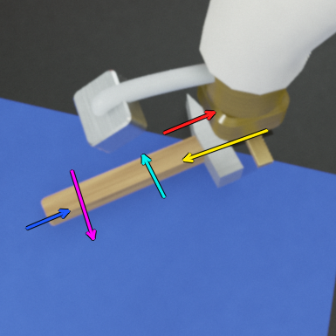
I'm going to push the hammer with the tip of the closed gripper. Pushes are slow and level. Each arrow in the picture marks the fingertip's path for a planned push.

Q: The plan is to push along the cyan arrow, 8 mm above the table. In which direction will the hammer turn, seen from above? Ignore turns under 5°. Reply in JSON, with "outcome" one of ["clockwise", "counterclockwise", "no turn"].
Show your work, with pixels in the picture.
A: The push goes from (164, 196) to (143, 155).
In the picture, it goes mostly up.
The center of mass is at (203, 149).
The push's line passes left of the center of mass.
Pushing up, left of the center of mass, turns it clockwise.
Answer: {"outcome": "clockwise"}
